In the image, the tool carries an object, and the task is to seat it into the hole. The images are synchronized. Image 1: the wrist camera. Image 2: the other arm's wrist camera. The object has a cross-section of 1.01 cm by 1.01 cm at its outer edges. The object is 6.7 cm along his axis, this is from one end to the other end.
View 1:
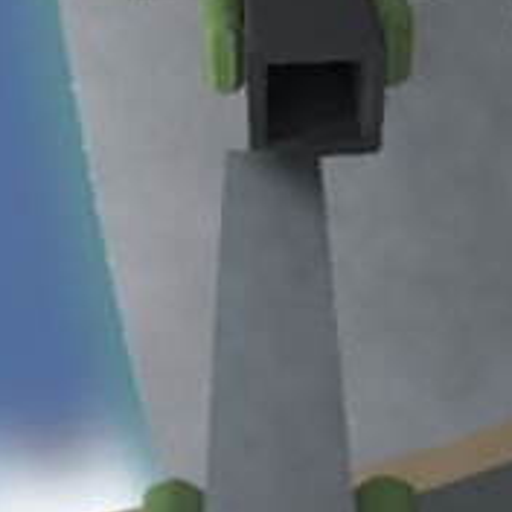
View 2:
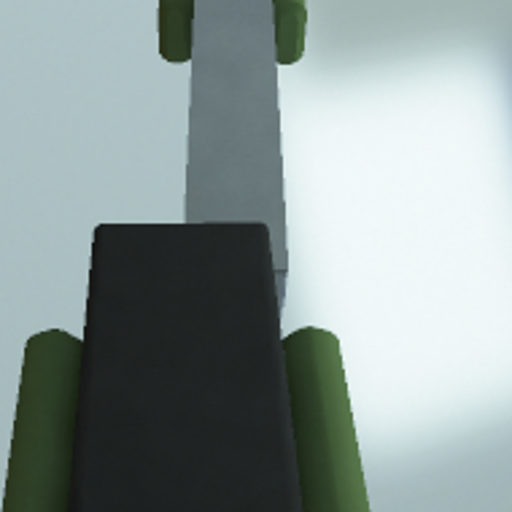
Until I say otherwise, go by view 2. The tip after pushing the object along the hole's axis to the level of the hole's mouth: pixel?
(236, 334)
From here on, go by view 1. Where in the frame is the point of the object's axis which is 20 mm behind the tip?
(275, 305)
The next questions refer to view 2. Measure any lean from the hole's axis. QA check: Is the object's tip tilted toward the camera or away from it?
The tip is tilted 9° away from the camera.
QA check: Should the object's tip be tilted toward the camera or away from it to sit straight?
The tip should be tilted 9° toward the camera.
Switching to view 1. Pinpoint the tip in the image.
(273, 187)
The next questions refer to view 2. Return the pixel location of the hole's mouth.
(181, 282)
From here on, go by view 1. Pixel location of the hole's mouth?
(317, 104)
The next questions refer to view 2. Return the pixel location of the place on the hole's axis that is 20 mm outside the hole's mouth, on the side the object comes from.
(180, 145)
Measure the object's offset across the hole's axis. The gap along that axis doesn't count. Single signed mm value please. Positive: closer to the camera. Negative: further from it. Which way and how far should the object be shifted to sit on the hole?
7.9
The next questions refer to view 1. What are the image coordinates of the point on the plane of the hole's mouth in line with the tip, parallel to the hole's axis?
(271, 160)
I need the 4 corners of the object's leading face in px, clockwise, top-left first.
(225, 148), (319, 147), (318, 224), (228, 225)
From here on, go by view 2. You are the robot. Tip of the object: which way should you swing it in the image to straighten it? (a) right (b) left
a
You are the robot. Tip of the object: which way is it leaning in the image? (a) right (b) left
b
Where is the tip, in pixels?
(233, 299)
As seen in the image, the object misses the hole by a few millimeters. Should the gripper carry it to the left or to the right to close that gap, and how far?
To the left, 4.8 mm
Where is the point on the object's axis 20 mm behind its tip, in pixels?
(233, 153)
